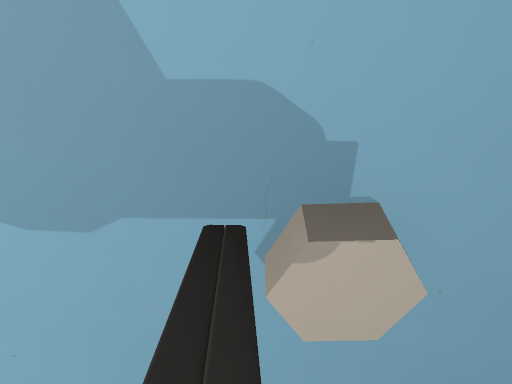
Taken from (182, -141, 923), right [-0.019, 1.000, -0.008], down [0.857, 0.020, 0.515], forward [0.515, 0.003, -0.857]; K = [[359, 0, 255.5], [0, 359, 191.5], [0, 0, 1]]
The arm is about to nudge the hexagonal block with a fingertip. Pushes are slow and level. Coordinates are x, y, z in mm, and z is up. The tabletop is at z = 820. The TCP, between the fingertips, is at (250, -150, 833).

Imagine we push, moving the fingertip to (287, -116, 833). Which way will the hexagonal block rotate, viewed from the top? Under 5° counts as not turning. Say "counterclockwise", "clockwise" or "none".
counterclockwise
